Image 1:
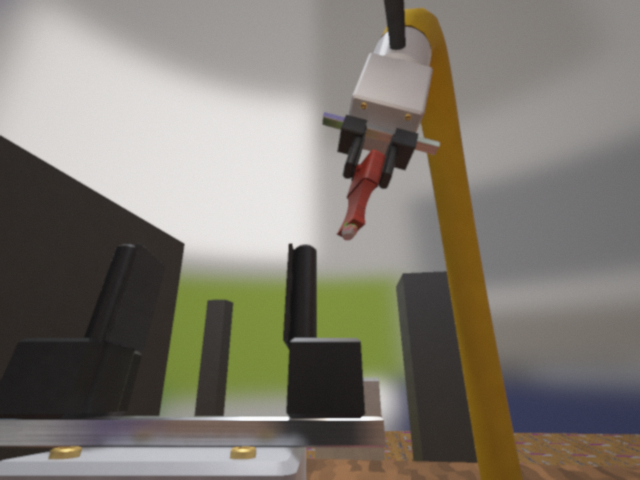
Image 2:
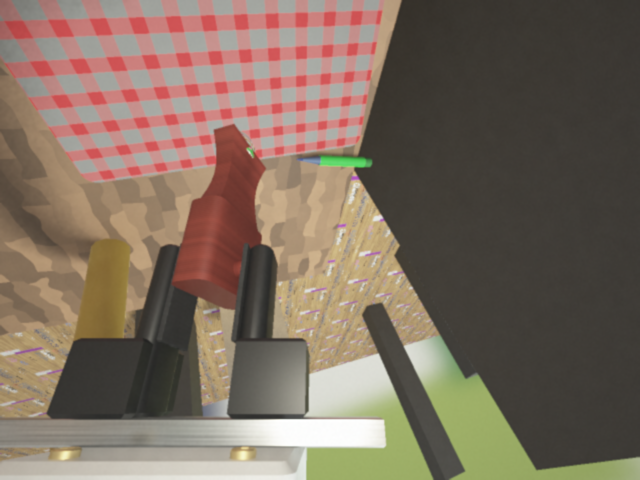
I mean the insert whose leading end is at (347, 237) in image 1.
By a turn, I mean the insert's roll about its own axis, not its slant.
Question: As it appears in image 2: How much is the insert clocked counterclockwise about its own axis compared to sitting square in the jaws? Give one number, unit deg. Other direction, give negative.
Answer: 18
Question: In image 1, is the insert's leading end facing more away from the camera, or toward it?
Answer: toward
